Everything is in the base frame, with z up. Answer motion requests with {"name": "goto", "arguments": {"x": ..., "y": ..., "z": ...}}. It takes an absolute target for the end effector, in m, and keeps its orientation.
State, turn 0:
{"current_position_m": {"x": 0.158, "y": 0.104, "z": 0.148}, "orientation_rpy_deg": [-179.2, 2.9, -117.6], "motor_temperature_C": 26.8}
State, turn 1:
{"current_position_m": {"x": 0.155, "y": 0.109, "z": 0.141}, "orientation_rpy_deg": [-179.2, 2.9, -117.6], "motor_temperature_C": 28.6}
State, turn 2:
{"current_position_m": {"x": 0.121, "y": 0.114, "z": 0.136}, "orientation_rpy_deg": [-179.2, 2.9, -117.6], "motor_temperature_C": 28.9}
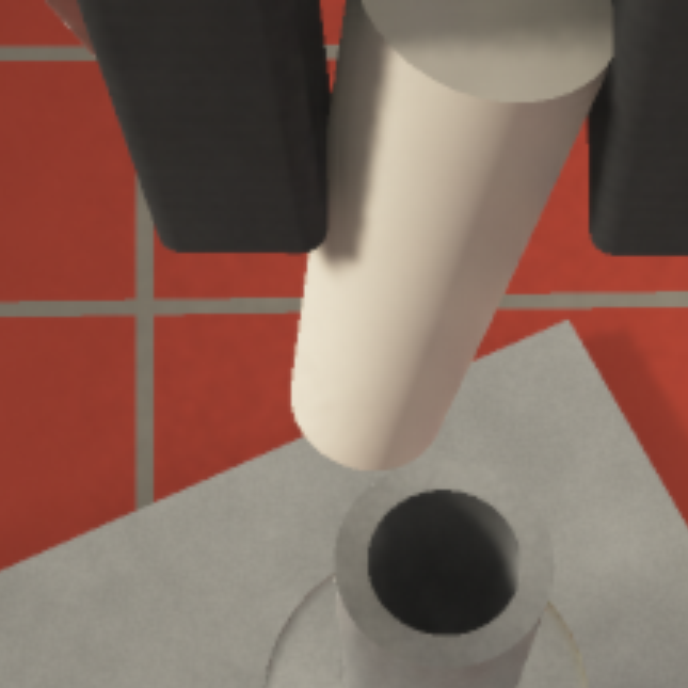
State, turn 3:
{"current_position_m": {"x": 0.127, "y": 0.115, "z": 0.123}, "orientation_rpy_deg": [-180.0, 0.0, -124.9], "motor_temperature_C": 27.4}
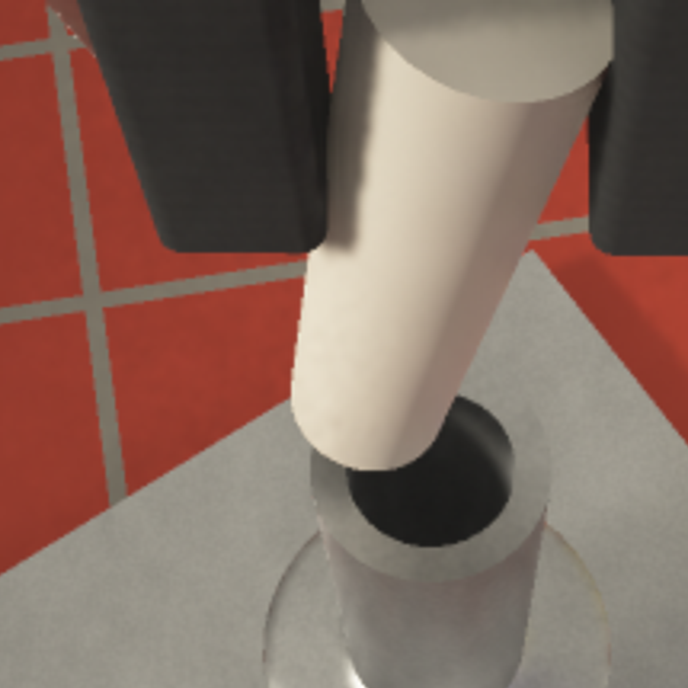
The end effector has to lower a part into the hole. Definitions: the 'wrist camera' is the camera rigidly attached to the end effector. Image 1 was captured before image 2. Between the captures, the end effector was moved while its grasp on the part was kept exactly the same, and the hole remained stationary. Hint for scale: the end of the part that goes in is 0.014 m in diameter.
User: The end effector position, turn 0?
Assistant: {"x": 0.158, "y": 0.104, "z": 0.148}

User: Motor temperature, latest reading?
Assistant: 27.4 C
